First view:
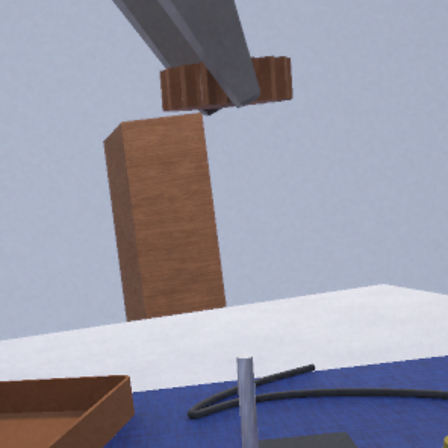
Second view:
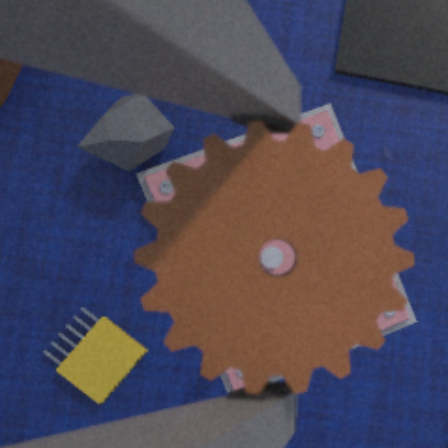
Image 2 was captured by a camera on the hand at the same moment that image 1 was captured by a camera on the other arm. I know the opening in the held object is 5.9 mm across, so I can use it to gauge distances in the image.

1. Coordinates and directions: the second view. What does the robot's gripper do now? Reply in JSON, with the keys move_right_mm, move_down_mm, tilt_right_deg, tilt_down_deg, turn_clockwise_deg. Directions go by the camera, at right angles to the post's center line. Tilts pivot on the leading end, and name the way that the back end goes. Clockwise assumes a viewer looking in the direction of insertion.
{"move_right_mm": 0.0, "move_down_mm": 0.0, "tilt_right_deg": 0, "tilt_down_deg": -1, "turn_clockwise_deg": 0}

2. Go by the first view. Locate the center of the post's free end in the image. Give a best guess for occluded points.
(244,355)

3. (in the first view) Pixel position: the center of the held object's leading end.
(226,105)

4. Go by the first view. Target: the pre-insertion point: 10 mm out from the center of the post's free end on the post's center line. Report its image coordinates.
(242,327)

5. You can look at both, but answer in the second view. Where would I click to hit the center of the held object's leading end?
(277,257)

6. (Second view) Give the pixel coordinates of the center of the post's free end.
(272,257)

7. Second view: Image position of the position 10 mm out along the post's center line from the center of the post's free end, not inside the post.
(272,257)

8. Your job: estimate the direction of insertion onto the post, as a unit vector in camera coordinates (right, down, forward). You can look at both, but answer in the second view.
[-0.20, -0.01, 0.98]

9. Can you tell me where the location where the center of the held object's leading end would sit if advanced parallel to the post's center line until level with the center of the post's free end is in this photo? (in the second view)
(272,257)

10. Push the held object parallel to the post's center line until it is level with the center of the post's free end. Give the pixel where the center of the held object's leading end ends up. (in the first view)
(244,355)
